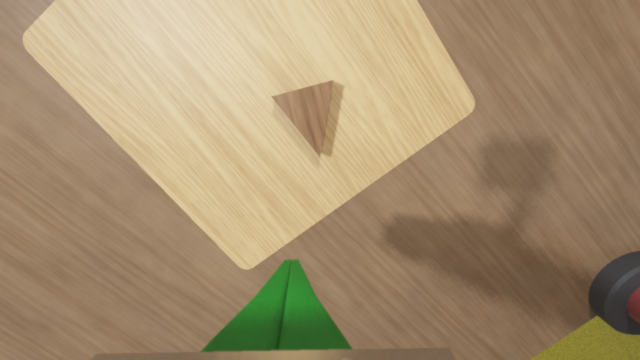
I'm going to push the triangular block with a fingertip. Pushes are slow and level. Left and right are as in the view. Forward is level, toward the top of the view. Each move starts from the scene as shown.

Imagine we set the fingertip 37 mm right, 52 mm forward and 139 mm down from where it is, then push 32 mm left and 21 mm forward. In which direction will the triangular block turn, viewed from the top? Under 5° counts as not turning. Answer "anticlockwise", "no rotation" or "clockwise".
anticlockwise

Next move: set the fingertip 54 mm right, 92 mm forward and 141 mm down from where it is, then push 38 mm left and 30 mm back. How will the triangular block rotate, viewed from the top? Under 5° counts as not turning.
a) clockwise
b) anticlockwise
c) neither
b

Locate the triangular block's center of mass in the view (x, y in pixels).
(308, 111)

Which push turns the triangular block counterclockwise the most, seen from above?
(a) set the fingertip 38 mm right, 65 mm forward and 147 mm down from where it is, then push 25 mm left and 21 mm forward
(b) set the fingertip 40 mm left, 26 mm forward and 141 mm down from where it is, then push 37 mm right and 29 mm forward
(a)

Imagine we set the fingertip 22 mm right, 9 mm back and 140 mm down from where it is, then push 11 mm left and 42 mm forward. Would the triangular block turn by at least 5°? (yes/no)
no

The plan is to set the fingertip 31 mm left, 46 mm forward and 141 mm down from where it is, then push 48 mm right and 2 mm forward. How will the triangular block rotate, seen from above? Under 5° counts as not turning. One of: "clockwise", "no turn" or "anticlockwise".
anticlockwise

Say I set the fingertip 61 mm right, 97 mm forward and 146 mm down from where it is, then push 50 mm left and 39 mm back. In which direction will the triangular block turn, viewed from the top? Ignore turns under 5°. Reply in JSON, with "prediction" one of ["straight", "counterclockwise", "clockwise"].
{"prediction": "counterclockwise"}

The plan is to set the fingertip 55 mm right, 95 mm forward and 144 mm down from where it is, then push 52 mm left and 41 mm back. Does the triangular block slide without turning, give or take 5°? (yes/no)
no
